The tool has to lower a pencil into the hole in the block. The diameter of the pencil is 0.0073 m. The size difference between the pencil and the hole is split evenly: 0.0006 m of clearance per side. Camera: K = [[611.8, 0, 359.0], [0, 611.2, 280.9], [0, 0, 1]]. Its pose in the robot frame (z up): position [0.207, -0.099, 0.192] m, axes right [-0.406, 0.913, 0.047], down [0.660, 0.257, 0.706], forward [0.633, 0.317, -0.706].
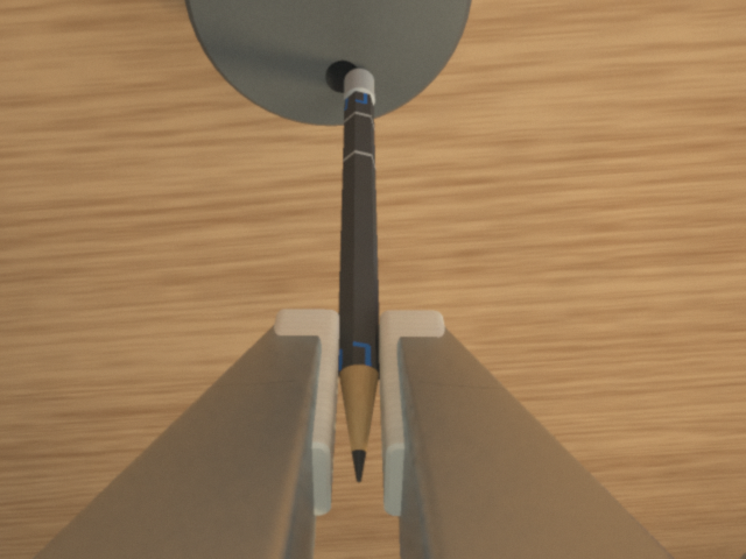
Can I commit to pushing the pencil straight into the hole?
Not yet. Tilt the pencil's back end 3° right and 5° toward the camera, pivoting on its leading end. Move the pencil 4 mm left and 1 mm toward the camera. Then guide it straight in.
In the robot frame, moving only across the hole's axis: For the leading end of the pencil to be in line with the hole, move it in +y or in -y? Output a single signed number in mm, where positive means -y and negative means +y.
4
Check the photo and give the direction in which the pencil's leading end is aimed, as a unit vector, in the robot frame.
[-0.10, 0.01, -1.00]
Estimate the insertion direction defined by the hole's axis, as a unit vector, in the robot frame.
[0.00, 0.00, -1.00]
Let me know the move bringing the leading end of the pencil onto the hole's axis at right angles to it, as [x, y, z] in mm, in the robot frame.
[1.0, -4.0, 0.0]
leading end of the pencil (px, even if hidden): (359,79)
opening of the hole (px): (342,76)
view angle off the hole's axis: 27°
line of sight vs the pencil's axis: 32°
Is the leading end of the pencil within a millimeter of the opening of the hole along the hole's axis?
yes
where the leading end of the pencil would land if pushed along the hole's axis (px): (359,79)
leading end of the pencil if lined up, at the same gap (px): (342,77)
